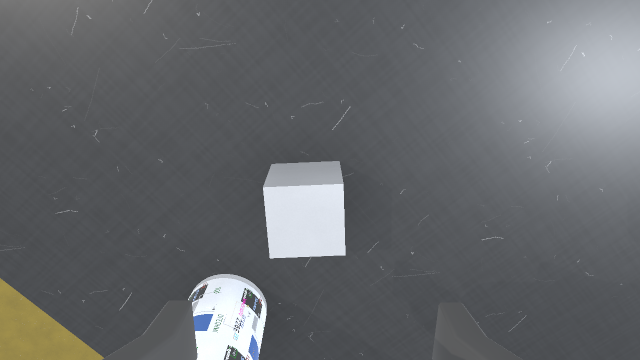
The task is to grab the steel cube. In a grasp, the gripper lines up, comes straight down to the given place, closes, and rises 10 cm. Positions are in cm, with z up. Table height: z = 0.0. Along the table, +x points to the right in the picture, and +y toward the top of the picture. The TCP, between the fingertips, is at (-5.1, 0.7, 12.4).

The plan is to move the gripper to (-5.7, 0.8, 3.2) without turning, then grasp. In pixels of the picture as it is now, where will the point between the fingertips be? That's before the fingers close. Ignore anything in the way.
(305, 214)

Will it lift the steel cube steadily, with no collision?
Yes.

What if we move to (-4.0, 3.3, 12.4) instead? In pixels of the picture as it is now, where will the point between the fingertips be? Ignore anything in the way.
(349, 262)

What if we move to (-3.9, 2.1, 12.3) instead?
(352, 291)
